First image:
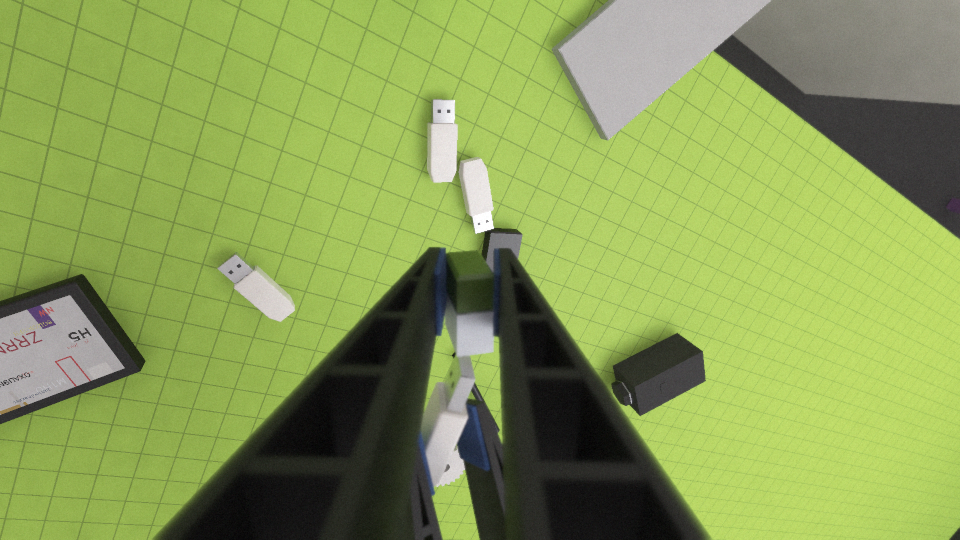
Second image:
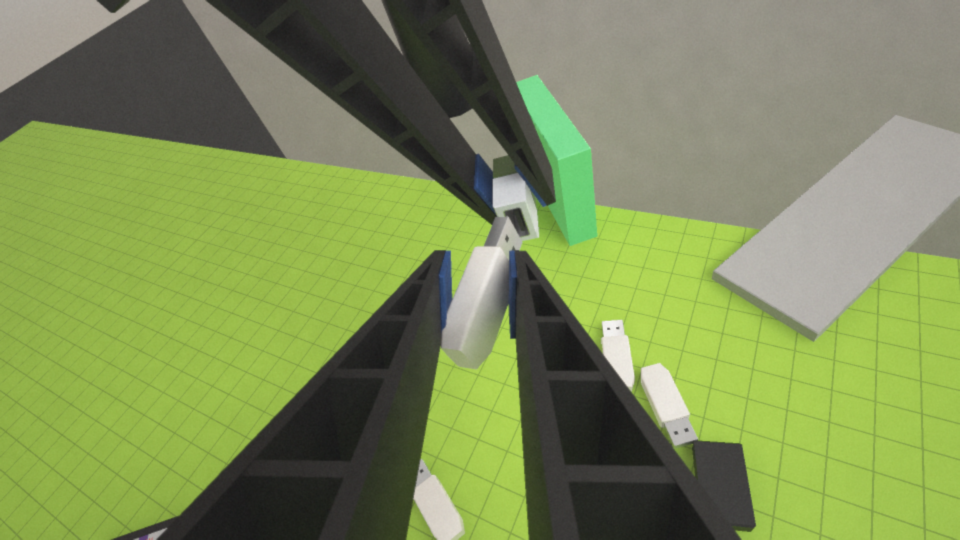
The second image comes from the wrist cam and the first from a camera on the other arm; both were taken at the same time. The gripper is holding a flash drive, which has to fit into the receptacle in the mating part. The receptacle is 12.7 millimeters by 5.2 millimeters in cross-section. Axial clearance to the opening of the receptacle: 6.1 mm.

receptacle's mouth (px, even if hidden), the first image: (467, 338)
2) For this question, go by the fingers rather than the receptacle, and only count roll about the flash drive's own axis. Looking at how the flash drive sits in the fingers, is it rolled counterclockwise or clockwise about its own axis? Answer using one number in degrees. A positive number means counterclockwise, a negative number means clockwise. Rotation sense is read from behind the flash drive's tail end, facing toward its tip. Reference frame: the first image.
24
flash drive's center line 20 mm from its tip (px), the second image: (488, 284)
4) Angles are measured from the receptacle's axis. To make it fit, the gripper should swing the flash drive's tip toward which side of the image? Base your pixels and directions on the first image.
Left
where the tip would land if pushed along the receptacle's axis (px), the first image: (466, 346)
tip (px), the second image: (509, 229)
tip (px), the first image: (465, 365)
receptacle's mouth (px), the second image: (517, 223)
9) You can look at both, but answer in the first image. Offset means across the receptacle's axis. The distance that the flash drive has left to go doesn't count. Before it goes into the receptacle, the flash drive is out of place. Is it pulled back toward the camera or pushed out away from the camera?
Pulled back
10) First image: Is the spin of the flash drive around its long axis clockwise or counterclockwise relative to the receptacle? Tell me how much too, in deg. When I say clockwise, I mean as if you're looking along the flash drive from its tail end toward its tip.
6° counterclockwise
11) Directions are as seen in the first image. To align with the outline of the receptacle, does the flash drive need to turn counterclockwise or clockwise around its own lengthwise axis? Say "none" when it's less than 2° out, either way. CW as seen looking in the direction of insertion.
clockwise
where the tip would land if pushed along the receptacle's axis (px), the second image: (508, 215)
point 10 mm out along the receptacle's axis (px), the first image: (467, 367)
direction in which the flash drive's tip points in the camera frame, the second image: [0.33, -0.81, 0.49]
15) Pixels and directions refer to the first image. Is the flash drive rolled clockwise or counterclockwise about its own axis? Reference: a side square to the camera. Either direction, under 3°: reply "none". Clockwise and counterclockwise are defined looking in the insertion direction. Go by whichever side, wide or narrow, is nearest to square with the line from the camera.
clockwise
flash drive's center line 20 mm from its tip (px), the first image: (443, 419)
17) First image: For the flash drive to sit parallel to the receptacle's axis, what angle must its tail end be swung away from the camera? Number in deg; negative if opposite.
4
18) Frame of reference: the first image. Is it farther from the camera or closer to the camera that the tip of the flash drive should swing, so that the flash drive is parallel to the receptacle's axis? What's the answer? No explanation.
closer
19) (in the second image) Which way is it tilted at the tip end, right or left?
right
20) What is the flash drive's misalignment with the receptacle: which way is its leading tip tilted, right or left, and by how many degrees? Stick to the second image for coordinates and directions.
Right, 19 degrees
